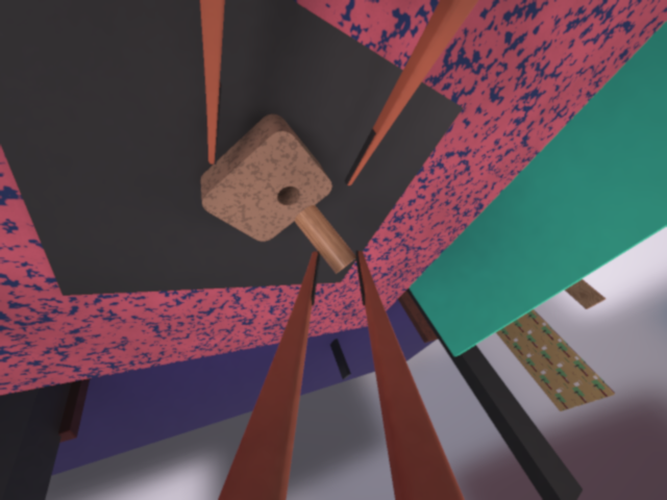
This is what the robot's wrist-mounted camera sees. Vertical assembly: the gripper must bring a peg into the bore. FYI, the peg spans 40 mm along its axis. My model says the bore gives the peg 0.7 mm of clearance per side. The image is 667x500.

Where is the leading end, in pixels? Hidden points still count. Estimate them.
(305, 213)

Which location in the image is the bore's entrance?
(289, 196)

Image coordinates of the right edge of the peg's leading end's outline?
(315, 206)

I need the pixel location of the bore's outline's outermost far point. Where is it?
(292, 204)

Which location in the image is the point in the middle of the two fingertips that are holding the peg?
(337, 254)

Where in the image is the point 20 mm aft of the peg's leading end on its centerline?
(325, 239)

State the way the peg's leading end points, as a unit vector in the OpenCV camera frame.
[-0.62, -0.78, 0.11]

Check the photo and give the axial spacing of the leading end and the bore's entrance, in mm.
37.6

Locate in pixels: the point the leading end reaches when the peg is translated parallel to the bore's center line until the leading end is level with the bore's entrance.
(289, 179)

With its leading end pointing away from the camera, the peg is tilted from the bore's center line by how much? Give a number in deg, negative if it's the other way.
-29

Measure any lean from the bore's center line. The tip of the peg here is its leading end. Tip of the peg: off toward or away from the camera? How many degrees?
Toward, 29°

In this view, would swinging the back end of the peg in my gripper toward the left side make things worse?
No

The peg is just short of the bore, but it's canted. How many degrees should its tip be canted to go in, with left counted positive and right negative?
-14°

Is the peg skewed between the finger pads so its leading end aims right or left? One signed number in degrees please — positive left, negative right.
38

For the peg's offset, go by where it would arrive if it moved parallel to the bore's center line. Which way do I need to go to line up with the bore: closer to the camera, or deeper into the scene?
Deeper into the scene.
